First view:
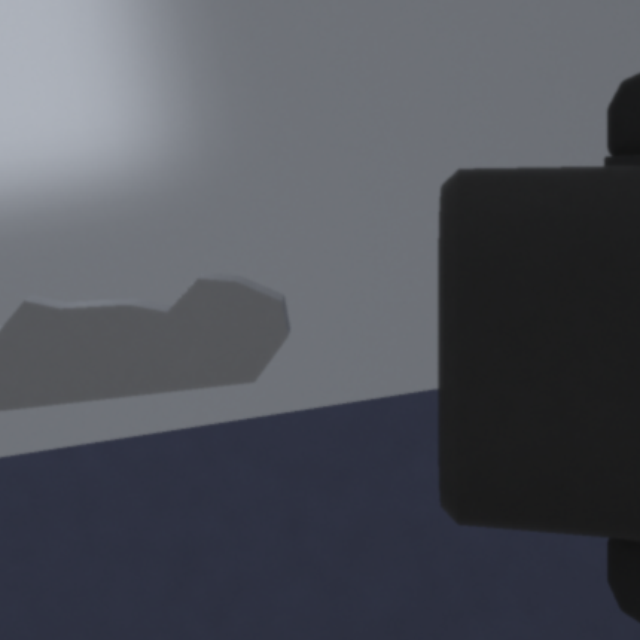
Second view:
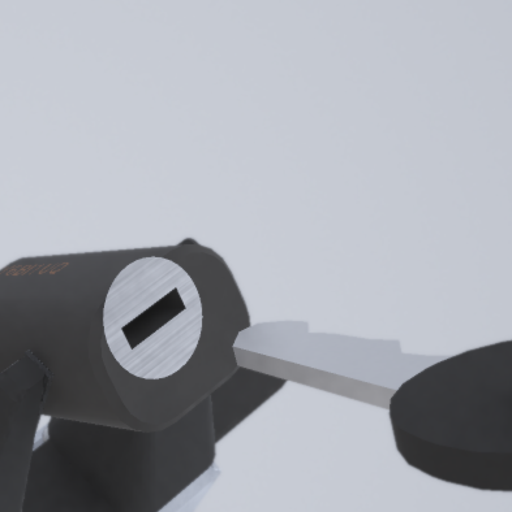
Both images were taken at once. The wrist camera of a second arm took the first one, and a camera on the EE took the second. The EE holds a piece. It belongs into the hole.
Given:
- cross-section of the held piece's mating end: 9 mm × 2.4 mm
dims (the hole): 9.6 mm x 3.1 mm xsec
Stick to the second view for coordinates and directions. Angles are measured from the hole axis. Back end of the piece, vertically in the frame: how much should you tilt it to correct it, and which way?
7°, up
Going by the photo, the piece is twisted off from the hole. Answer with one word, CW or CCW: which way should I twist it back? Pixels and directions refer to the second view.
CCW
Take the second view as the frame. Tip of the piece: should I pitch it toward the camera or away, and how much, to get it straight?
Toward, 6°
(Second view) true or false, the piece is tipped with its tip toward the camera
false
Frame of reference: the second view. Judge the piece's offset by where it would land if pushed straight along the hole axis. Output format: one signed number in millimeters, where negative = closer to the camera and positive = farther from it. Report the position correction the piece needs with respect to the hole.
-6
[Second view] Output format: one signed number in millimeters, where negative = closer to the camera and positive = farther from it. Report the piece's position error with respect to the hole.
6
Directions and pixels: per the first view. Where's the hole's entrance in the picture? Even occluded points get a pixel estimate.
[445, 364]
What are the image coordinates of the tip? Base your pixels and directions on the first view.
[286, 315]
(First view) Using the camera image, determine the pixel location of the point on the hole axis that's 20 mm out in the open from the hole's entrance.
[180, 354]
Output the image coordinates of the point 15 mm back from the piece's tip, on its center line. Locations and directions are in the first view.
[92, 340]
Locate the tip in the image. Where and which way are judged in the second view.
[251, 336]
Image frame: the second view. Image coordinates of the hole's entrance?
[153, 318]
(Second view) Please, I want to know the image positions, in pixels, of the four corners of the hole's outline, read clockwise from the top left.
[120, 328], [175, 287], [185, 308], [131, 349]
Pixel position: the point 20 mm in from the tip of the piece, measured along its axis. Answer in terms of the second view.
[373, 367]
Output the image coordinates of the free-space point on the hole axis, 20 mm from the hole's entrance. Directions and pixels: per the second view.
[270, 319]
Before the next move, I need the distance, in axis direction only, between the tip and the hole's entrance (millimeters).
11
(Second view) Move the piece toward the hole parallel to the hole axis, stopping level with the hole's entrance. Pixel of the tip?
[190, 334]
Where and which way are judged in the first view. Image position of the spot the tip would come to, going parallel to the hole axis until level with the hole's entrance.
[442, 319]
